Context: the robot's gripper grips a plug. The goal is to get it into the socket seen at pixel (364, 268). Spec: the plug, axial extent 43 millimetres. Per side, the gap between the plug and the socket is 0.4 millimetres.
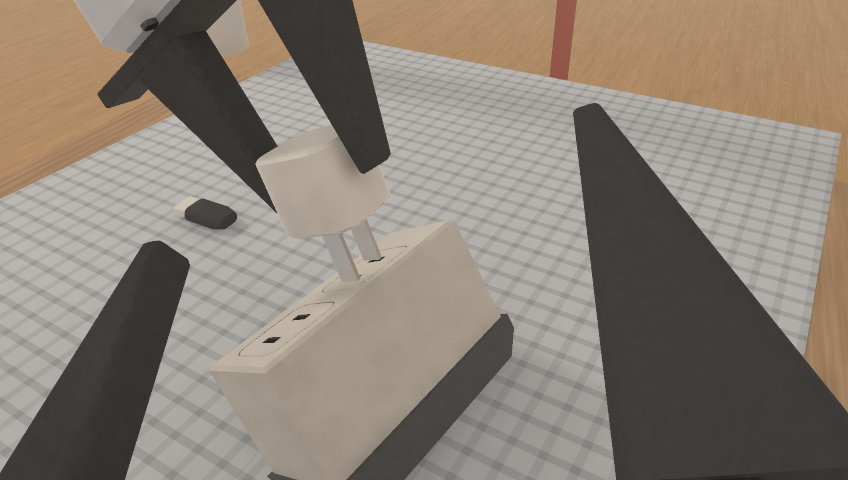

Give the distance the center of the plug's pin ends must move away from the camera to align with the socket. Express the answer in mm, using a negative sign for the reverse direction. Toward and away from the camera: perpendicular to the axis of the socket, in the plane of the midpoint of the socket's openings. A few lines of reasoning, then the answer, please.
Tip at [362, 269], socket at [364, 268]
Gap along the axis ≈ 6.6 mm
Pushed straight in, it lands at [372, 288]
Its miss has a component of 20.6 px nearer to the camera
Scale that way ≈ 0.76 px/mm
Offset = 20.6 / 0.76 = 27.1 mm
Answer: 27.1

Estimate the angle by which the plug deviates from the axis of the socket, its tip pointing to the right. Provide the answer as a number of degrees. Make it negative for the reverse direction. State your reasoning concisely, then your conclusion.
Tip at [362, 269]
30 mm back along its center line: [326, 181]
If it were straight, that would be at [316, 183]
The difference has a component of 9.5 px to the right
At about 3.41 px/mm, that's 9.5 / 3.41 = 2.8 mm
Its back end leans asin(2.8 / 30) = 5° that way, so its tip points to the left
Answer: -5

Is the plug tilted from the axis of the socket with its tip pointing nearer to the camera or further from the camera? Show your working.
If it were straight, the plug would be seen about 76° from end-on
It's seen about 68° from end-on
Its back end leans 76 - 68 = 8° nearer to the camera, so its tip points further from the camera
Answer: Further

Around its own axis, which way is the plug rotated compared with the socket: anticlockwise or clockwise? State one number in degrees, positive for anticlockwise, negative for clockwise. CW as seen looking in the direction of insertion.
11

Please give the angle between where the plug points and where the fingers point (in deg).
16

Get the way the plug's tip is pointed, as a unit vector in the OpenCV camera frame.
[0.32, 0.87, 0.37]

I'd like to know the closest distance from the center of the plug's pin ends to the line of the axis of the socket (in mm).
26.9
